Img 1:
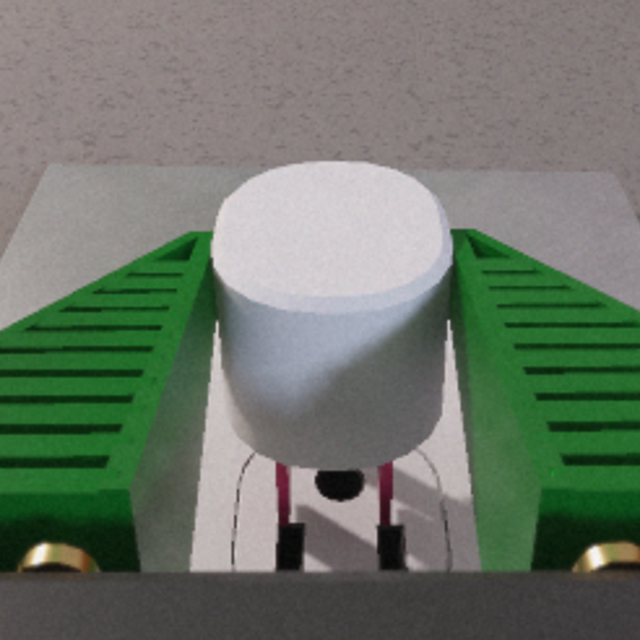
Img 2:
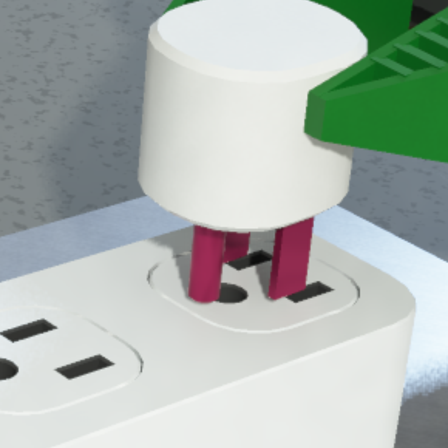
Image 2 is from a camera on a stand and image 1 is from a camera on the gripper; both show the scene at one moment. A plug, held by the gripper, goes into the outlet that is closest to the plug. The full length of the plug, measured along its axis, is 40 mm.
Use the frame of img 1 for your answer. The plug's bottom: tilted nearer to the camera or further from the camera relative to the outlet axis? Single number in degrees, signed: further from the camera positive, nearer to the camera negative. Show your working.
If it were straight, the plug would be seen about 41° from end-on
It's seen about 43° from end-on
Its top leans 43 - 41 = 2° further from the camera, so its bottom points nearer to the camera
=> -2

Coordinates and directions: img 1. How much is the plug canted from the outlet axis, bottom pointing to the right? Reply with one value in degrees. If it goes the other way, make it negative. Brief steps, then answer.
Bottom at (334, 477)
30 mm back along its center line: (332, 294)
If it were straight, that would be at (339, 300)
The difference has a component of 7.4 px to the left
At about 8.46 px/mm, that's 7.4 / 8.46 = 0.9 mm
Its top leans asin(0.9 / 30) = 2° that way, so its bottom points to the right
=> +2

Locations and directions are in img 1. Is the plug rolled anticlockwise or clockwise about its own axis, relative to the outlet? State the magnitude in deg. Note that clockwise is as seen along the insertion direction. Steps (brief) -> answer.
Across its bottom, its midline runs from (281, 477) to (387, 476)
Matched to the outlet, that would run from (281, 477) to (387, 476)
So it's rolled about 0°
=> 0°

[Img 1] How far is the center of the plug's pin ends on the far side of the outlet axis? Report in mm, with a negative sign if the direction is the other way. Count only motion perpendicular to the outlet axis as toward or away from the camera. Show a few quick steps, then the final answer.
Img 1: bottom at (334, 477), outlet at (340, 517)
Img 2: bottom at (232, 286), outlet at (254, 283)
Let g be the gap along the axis, d the offset away from img 1's camera, and s the offset to the right in img 1
s ≈ -1.0 mm
In img 1 it looks 5.0 mm out along the axis: 0.63 g + 0.78 d = 5.0
In img 2 it looks -0.8 mm out along the axis: 0.9 g - 0.3 d + 0.31 s = -0.8
Solving: g = 1.3 mm, d = 5.4 mm
=> +5.4
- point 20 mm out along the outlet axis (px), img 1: (344, 404)
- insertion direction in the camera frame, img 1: [-0.01, 0.87, 0.50]
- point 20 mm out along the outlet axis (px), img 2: (268, 160)
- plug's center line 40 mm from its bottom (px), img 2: (259, 32)
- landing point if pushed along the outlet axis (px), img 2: (231, 294)
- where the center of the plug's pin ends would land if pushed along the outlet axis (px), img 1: (334, 483)

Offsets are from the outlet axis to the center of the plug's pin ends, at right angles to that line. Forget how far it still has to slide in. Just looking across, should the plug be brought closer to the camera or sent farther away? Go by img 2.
farther away

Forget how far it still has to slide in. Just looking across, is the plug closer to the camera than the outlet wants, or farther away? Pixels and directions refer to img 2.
closer
